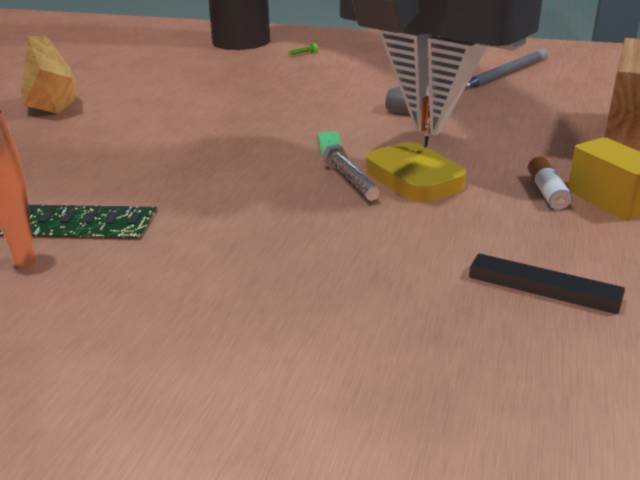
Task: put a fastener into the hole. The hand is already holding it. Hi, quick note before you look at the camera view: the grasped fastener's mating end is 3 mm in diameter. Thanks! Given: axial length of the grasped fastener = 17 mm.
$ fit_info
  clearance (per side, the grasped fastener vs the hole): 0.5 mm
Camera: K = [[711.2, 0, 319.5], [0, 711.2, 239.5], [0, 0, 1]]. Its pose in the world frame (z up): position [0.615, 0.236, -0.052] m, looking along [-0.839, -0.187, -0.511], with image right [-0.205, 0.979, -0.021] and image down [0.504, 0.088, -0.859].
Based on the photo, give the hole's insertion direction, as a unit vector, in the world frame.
[0.00, 0.00, -1.00]

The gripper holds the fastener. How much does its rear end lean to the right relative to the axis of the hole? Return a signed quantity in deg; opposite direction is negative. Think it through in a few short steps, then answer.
Tip at (425, 147)
10 mm back along its center line: (427, 133)
If it were straight, that would be at (426, 133)
The difference has a component of 1.0 px to the right
At about 1.47 px/mm, that's 1.0 / 1.47 = 0.7 mm
Its rear end leans asin(0.7 / 10) = 4° that way, so its tip points to the left
Final answer: 4

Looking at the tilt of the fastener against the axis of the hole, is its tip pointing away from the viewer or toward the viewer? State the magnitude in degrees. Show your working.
Tip at (425, 147)
10 mm back along its center line: (427, 133)
If it were straight, that would be at (426, 133)
The difference has a component of 0.6 px away from the viewer
At about 0.56 px/mm, that's 0.6 / 0.56 = 1.1 mm
Its rear end leans asin(1.1 / 10) = 6° that way, so its tip points toward the viewer
Final answer: toward, 6°

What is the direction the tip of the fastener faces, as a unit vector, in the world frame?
[0.12, -0.06, -0.99]

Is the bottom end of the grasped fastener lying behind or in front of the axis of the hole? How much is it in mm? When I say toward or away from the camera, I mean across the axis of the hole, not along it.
in front, 0.4 mm

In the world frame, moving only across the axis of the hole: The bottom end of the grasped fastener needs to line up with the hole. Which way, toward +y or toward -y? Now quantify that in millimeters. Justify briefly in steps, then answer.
Move to the right ≈ -4.9 mm, along [-0.06, 1.00, 0.00]
Move away from the viewer ≈ 0.4 mm, along [-1.00, -0.06, 0.00]
y: -4.9 × 1.0 + 0.4 × -0.06 = -4.9 mm
Final answer: -y, 4.9 mm
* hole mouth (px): (418, 151)
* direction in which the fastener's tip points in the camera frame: [-0.06, 0.91, 0.42]
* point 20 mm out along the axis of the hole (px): (419, 124)
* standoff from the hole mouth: 3.4 mm
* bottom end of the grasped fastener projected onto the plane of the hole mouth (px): (425, 151)
